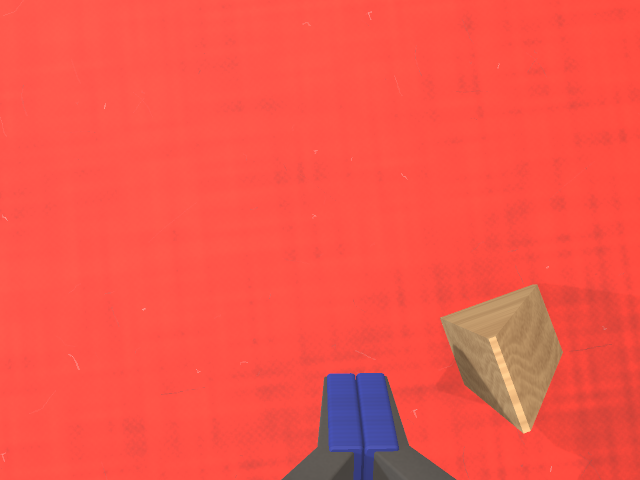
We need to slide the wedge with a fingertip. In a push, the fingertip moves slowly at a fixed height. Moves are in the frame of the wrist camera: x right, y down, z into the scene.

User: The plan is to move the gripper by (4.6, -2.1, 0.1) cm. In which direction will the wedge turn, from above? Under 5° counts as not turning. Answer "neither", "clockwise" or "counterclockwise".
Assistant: clockwise

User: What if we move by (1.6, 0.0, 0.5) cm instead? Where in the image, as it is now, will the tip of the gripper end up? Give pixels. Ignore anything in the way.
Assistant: (406, 392)

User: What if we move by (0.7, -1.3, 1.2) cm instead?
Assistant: (372, 343)
